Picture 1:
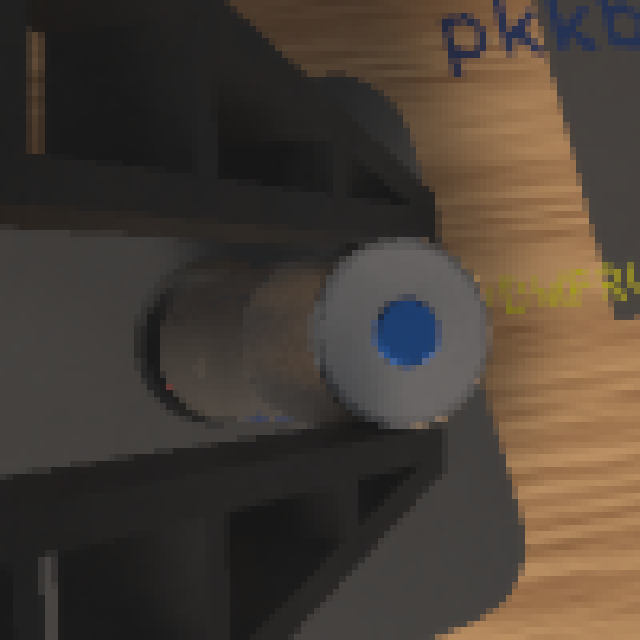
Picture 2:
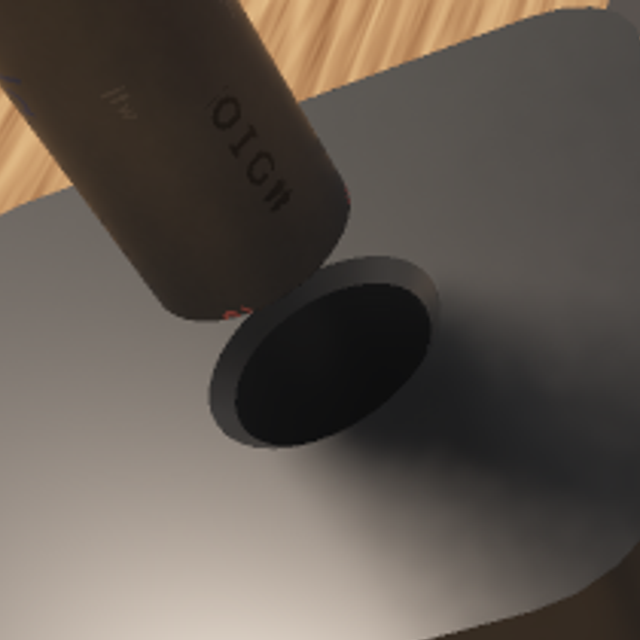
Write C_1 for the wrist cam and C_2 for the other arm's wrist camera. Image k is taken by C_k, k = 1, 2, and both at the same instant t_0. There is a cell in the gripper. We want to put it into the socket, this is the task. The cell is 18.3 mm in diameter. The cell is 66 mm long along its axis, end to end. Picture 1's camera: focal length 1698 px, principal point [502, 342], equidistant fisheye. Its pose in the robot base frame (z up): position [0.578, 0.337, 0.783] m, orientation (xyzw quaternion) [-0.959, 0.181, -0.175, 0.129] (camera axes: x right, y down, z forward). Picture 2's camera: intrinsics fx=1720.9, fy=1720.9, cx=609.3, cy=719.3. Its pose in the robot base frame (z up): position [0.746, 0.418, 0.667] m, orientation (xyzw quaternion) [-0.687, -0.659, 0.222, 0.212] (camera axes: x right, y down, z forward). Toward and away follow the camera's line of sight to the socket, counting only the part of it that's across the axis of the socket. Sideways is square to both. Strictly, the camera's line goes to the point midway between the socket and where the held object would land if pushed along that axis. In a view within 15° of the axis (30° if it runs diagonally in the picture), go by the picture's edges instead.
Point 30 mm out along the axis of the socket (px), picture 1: [275, 342]
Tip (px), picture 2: [252, 243]
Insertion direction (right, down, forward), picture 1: [-0.40, 0.00, 0.92]
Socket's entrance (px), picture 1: [215, 341]
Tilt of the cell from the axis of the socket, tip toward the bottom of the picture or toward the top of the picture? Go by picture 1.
Down
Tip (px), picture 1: [226, 349]
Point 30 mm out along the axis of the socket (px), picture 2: [128, 65]
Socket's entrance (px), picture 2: [322, 349]
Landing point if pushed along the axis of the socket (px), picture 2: [317, 338]
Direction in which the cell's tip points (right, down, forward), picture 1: [-0.41, 0.03, 0.91]
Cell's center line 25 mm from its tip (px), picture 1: [281, 344]
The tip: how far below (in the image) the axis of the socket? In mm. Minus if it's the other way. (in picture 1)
1.0
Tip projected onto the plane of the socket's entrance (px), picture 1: [205, 349]
